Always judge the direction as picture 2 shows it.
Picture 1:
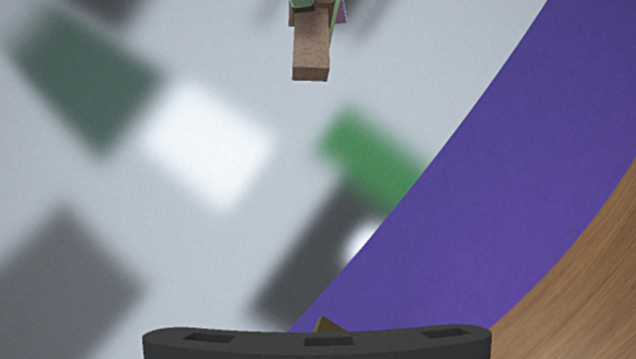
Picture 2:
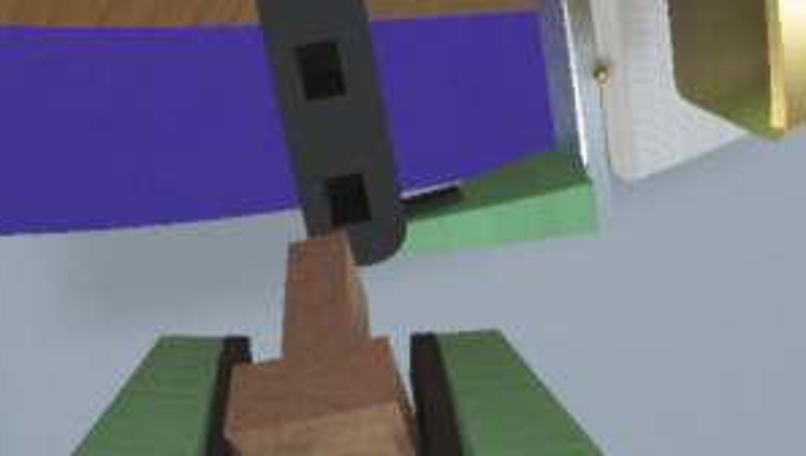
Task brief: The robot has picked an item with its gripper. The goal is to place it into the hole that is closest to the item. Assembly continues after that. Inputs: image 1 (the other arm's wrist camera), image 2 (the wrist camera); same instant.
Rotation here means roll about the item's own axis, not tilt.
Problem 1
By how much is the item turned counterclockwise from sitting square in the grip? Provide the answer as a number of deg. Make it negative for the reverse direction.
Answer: +15

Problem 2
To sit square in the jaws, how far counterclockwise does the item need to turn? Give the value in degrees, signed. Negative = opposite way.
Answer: -15
